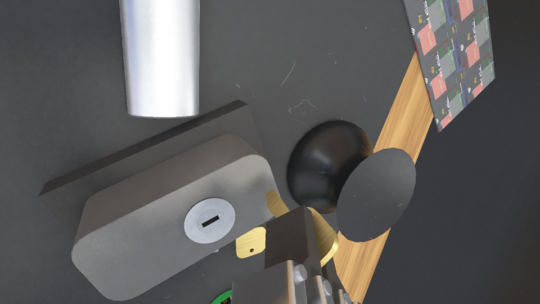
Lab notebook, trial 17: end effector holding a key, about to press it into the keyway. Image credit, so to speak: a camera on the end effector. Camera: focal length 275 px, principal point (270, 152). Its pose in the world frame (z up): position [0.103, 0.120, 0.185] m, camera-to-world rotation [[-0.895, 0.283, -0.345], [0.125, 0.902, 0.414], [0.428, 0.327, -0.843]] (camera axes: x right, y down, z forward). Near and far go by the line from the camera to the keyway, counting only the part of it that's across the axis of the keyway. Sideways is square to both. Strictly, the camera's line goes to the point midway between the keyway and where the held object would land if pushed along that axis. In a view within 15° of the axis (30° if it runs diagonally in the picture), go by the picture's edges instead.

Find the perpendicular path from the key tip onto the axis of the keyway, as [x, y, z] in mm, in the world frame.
[33.4, 4.8, 0.0]
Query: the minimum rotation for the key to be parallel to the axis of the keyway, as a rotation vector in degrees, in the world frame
[0, -6, 0]
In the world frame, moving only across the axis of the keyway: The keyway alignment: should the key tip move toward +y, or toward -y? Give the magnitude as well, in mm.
5 mm +y
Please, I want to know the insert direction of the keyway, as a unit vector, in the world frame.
[0.00, 0.00, -1.00]
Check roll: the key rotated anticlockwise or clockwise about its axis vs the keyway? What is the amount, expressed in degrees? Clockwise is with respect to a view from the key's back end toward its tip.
25 degrees anticlockwise
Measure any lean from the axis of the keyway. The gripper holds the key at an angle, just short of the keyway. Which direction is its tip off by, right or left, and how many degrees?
Right, 5 degrees
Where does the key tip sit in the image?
(267, 193)
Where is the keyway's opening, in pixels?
(210, 221)
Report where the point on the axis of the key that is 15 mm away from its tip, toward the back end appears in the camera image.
(277, 207)
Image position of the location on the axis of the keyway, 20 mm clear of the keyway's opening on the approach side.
(221, 244)
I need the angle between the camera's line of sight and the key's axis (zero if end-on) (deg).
36
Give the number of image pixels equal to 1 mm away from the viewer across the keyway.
1.6
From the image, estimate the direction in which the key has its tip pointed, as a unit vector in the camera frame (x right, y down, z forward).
[-0.34, -0.35, 0.87]
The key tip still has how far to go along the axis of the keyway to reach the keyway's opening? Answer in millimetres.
1 mm
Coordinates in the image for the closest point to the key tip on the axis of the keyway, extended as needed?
(211, 222)
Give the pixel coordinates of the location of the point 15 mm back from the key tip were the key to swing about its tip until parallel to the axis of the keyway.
(279, 206)
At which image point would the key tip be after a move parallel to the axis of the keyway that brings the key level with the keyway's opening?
(266, 192)
